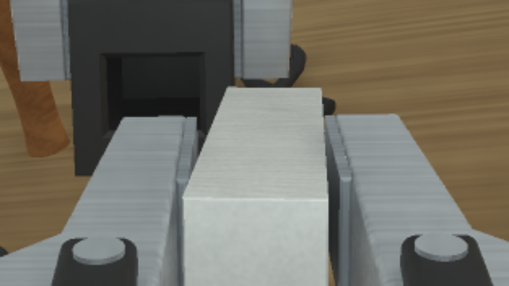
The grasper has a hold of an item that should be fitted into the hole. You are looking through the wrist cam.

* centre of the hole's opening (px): (153, 95)
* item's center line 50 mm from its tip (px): (260, 221)
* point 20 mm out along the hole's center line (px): (142, 128)
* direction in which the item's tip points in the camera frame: [0.07, -0.13, 0.99]
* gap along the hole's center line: 14 mm
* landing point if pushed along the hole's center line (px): (271, 101)
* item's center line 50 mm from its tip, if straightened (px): (287, 246)

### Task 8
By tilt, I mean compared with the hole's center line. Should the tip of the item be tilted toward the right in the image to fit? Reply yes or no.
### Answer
no

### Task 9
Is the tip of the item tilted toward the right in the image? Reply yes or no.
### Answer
yes

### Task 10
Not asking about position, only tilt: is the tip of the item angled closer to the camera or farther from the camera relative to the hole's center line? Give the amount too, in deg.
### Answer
farther, 3°

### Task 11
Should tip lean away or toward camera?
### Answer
toward

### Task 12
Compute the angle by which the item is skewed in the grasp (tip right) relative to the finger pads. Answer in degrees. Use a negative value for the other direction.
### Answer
4

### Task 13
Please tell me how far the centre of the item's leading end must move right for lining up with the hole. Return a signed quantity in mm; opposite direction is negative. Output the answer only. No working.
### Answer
-21

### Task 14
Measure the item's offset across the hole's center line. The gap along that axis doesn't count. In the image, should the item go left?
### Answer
Yes
